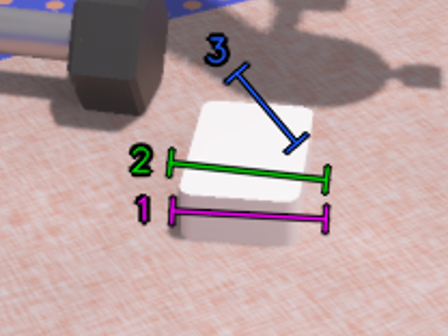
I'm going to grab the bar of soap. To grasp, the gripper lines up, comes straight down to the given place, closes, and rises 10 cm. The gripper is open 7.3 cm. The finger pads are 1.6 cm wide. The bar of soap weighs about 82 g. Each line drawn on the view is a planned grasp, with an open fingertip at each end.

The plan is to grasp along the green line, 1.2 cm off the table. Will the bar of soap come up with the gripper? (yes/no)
yes
